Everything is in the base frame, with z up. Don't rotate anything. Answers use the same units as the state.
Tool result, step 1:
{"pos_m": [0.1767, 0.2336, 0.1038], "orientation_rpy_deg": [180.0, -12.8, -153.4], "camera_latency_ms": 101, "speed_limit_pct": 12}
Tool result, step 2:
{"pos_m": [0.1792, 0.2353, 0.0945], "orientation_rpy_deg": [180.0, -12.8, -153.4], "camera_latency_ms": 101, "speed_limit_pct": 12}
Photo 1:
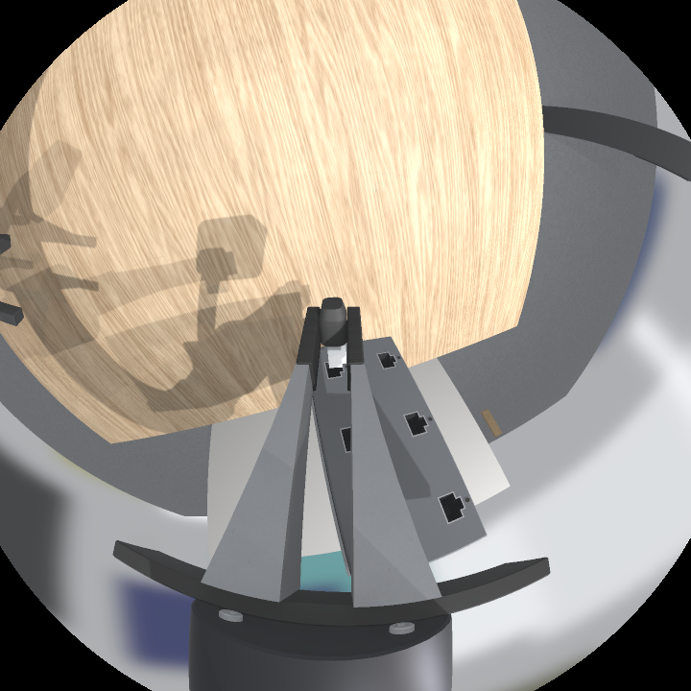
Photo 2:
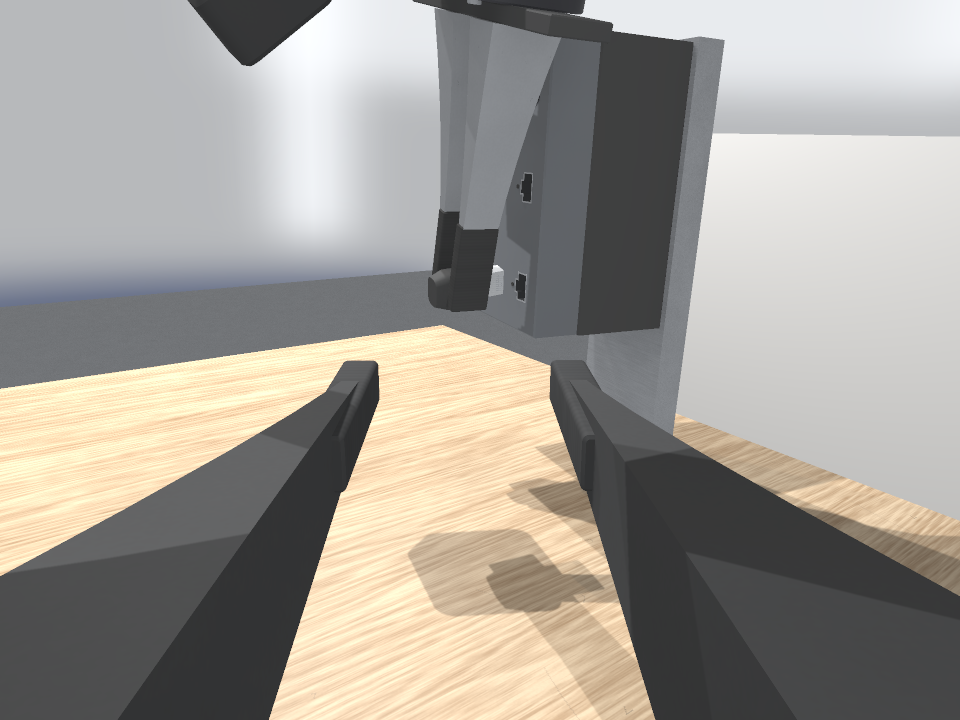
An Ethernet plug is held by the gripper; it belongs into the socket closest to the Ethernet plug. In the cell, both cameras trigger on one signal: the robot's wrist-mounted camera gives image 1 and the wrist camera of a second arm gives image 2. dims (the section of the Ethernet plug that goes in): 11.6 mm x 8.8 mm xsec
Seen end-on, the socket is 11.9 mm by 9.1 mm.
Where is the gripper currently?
[0.1792, 0.2353, 0.0945]
